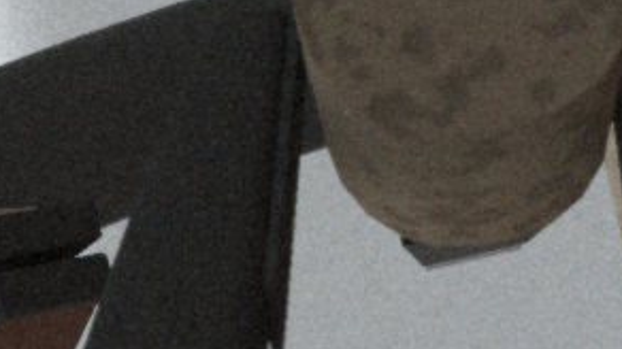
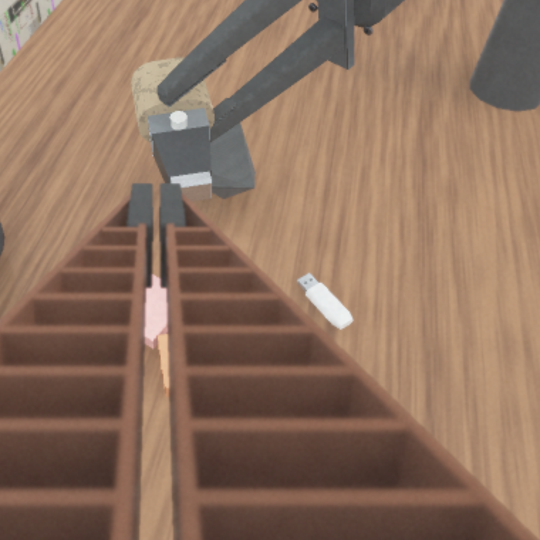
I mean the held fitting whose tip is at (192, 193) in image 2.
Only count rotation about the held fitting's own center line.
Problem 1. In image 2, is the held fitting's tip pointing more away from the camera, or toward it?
Toward
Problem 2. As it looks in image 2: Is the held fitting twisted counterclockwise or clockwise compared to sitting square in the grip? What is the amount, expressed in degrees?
Clockwise, 12°
